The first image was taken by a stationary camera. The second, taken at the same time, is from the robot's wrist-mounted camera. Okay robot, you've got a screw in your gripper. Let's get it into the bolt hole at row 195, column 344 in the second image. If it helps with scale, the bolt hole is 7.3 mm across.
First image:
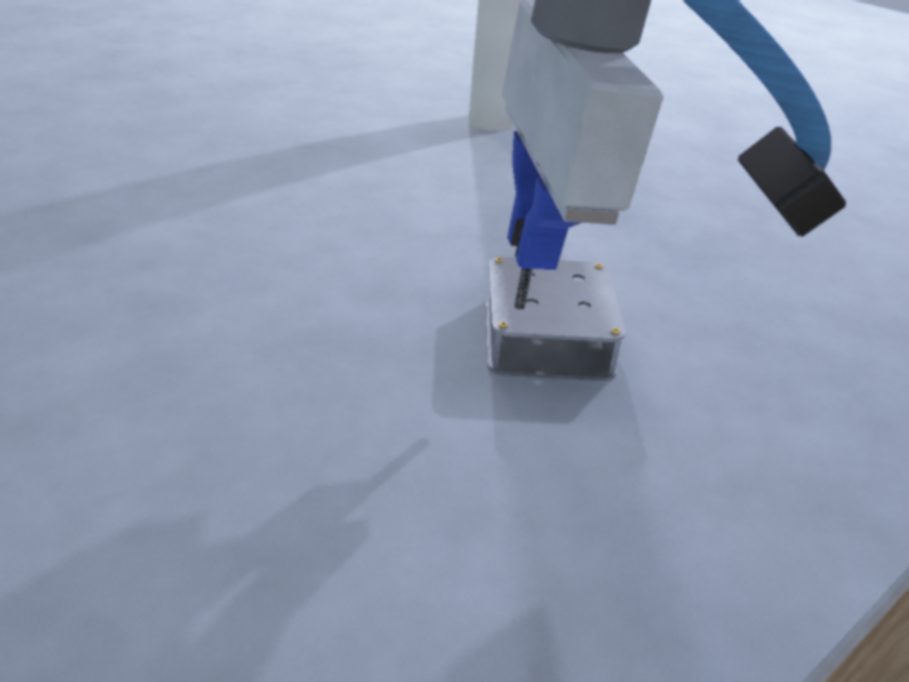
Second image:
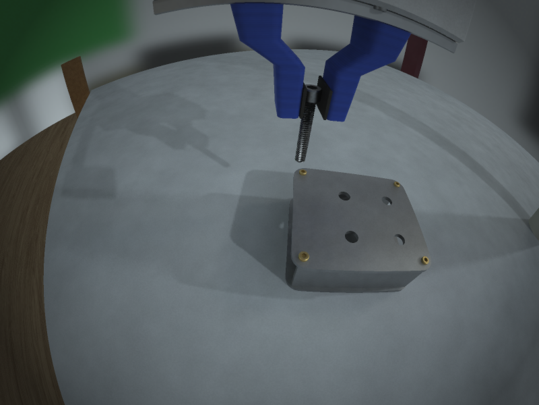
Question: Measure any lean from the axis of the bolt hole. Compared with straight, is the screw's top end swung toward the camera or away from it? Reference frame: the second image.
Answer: The top end is swung toward the camera.

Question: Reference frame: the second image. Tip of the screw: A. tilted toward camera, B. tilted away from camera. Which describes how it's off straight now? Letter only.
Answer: B

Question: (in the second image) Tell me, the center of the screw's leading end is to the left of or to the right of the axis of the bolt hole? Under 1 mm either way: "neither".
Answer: left

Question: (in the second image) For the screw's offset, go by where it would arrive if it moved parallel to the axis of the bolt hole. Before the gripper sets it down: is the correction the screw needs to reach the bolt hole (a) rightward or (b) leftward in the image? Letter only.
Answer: a

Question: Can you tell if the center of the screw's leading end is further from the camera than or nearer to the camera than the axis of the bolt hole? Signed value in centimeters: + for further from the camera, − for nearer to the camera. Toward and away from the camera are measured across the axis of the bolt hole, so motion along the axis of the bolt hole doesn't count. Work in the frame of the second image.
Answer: 0.27

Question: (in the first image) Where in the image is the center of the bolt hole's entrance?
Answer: [532, 302]

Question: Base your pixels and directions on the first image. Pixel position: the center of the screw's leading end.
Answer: [519, 307]

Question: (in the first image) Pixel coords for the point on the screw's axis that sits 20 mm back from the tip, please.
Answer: [526, 272]

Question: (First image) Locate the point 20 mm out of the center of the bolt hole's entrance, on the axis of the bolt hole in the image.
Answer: [536, 270]

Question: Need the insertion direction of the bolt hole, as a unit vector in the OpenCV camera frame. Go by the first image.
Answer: [-0.06, 0.81, 0.58]

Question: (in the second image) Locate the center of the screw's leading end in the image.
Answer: [299, 159]

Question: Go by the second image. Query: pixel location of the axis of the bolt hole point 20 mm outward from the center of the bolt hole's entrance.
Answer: [354, 168]

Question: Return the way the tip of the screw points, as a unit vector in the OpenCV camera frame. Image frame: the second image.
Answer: [-0.05, 0.63, 0.77]

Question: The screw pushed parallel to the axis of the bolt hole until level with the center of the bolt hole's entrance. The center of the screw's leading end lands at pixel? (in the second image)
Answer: [296, 179]

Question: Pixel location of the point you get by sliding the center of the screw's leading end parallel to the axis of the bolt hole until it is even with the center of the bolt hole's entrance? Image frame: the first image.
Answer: [516, 330]
